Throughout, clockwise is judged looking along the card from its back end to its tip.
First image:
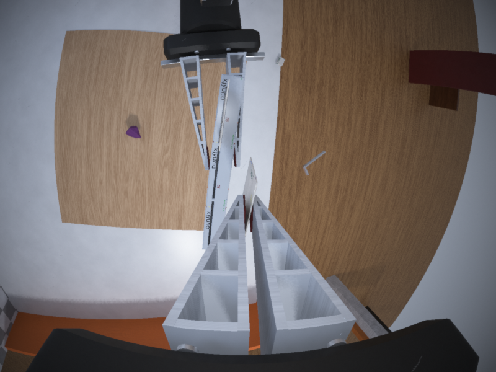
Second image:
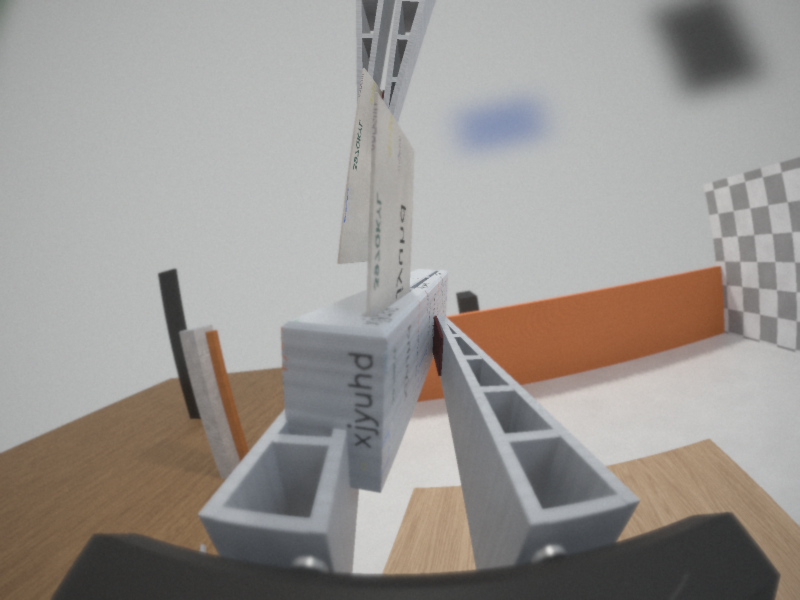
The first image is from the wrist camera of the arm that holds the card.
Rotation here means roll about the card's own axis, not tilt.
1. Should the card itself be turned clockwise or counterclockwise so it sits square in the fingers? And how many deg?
counterclockwise, 10°
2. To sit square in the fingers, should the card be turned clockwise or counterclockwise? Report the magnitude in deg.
counterclockwise, 10°
